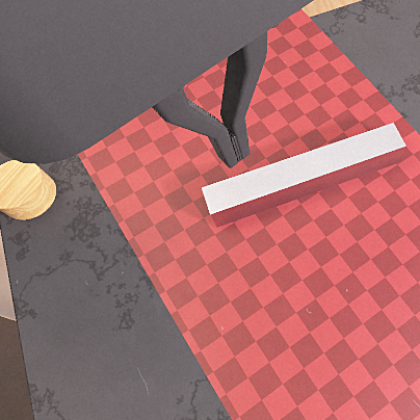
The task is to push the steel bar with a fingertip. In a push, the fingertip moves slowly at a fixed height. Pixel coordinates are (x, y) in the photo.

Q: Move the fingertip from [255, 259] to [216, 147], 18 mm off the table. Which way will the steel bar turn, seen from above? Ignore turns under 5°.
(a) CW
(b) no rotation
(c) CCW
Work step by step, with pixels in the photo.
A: In the photo, it goes mostly up.
The center of mass is at [306, 174].
The push's line passes left of the center of mass.
Pushing up, left of the center of mass, turns it clockwise.
Answer: a
